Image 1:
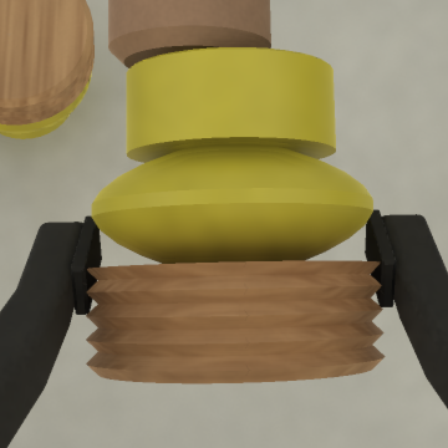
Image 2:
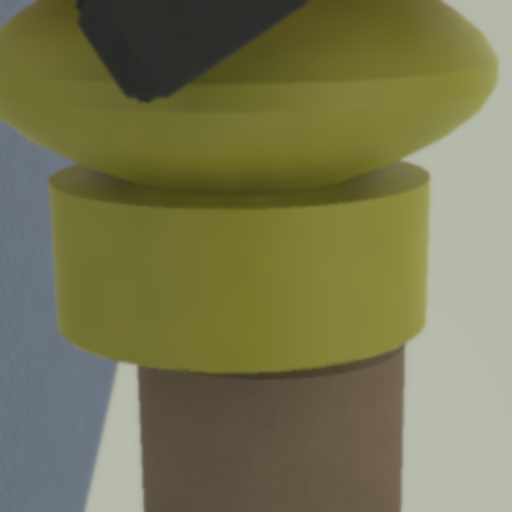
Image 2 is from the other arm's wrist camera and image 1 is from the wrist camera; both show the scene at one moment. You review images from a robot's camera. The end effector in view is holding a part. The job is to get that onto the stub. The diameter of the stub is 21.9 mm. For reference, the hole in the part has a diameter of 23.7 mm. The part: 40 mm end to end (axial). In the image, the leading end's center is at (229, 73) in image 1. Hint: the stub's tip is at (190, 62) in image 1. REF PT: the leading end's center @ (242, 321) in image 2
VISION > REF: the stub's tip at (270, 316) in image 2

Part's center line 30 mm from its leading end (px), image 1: (234, 294)
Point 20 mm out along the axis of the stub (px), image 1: (192, 211)
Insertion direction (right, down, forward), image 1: [-0.02, -0.99, 0.13]
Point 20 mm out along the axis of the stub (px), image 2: (268, 59)
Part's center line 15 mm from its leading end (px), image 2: (239, 122)
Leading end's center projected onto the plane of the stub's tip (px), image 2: (242, 333)
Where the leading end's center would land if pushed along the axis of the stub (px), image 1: (229, 66)
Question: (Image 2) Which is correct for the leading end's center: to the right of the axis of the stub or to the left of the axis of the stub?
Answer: Left
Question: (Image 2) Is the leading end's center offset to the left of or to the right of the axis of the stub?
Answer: Left
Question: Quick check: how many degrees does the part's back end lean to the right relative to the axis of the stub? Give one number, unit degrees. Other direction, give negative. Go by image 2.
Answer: 0
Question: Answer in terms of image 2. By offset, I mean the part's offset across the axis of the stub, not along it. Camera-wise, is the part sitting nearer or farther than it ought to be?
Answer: nearer
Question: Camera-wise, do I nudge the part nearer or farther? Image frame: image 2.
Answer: farther
